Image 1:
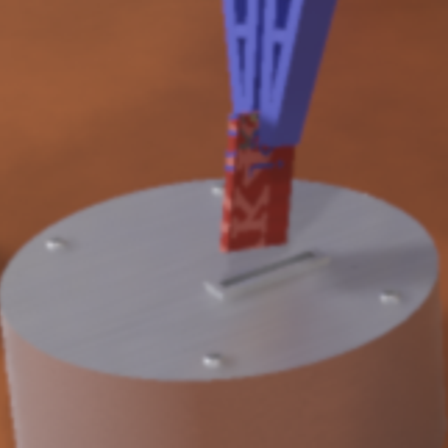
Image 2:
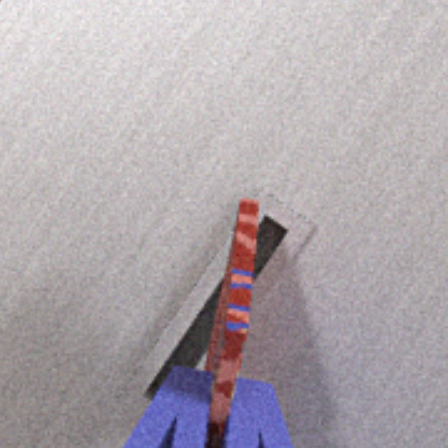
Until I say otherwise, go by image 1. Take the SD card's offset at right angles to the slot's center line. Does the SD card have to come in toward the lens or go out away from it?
out
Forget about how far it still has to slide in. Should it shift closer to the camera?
No
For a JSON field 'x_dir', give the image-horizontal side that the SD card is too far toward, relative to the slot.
left
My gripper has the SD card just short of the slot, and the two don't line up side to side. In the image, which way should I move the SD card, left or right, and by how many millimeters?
Right, 2.8 mm
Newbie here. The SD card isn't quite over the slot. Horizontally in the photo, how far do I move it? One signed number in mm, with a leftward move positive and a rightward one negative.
-2.8 mm
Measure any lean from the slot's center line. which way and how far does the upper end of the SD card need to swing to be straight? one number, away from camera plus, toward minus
-18°
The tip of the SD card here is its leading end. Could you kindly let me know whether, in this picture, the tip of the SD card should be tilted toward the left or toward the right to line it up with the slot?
The tip should be tilted toward the right.
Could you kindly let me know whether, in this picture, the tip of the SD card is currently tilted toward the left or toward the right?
The tip is tilted toward the left.
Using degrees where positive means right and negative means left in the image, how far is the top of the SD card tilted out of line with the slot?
9°
